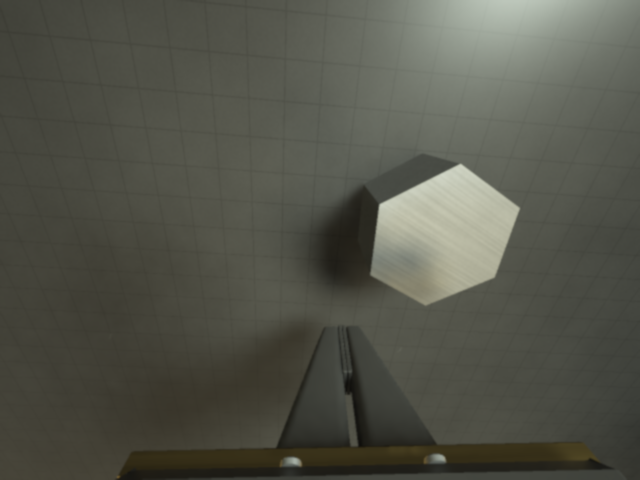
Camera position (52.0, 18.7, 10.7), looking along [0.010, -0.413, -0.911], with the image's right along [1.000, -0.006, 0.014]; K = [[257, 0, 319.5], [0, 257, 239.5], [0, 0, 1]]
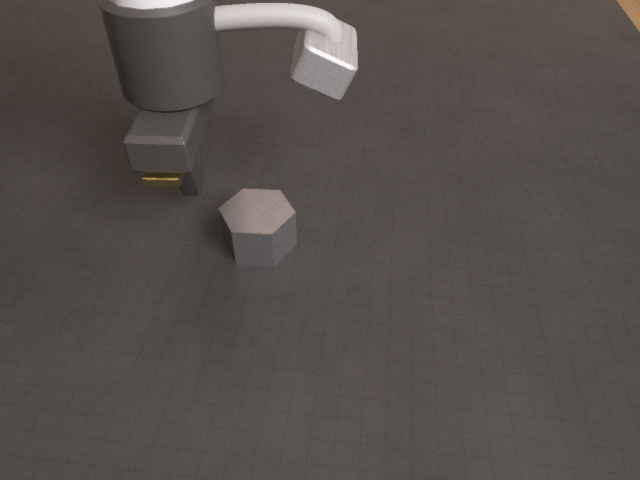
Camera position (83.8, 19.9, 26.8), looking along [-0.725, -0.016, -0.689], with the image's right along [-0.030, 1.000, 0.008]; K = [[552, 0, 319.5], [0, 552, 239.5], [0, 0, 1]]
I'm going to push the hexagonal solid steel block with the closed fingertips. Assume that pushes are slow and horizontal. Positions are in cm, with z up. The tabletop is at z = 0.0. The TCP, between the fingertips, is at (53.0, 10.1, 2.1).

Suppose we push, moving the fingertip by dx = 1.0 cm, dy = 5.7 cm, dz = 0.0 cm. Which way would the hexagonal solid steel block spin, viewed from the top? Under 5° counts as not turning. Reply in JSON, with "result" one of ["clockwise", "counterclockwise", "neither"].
{"result": "clockwise"}

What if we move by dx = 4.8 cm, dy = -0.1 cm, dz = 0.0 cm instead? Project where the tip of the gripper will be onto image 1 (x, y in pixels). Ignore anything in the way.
(447, 335)

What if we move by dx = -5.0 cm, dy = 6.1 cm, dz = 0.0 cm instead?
(200, 204)

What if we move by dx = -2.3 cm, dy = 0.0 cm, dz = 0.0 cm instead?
(289, 336)
